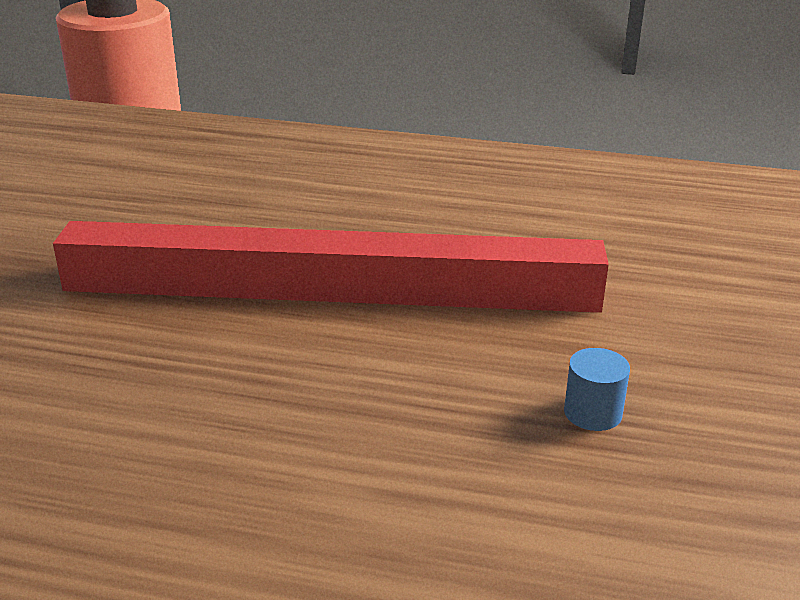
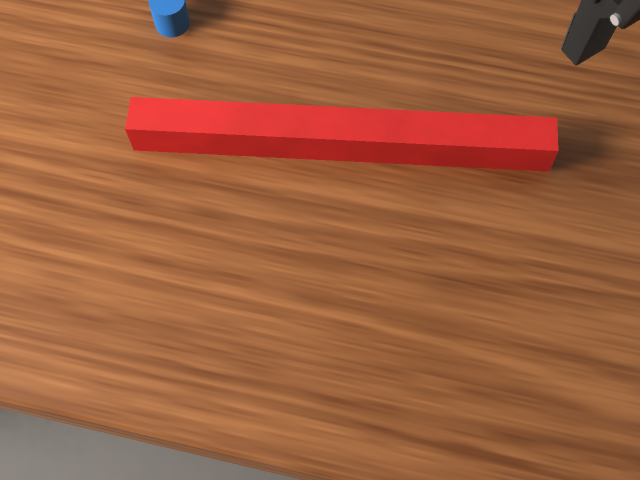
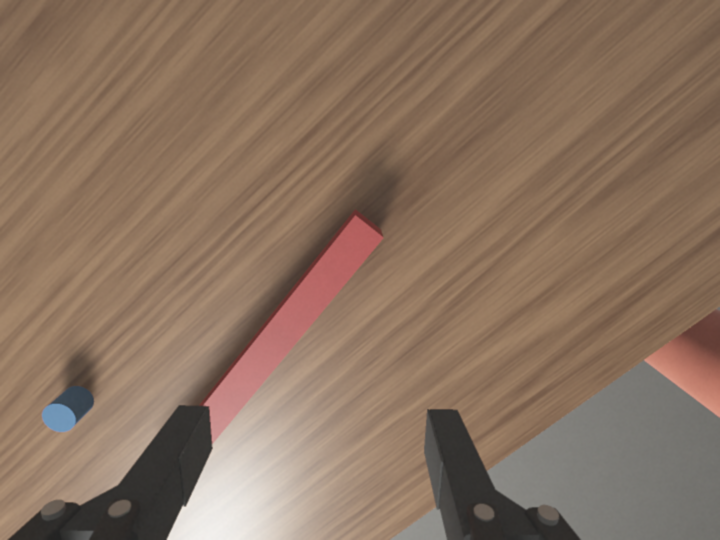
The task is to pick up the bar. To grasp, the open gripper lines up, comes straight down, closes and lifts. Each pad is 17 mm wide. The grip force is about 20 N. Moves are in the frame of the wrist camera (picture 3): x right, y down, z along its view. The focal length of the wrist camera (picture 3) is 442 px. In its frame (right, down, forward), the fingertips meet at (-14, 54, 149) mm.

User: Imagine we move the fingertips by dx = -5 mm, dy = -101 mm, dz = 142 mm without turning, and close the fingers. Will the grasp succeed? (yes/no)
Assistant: no
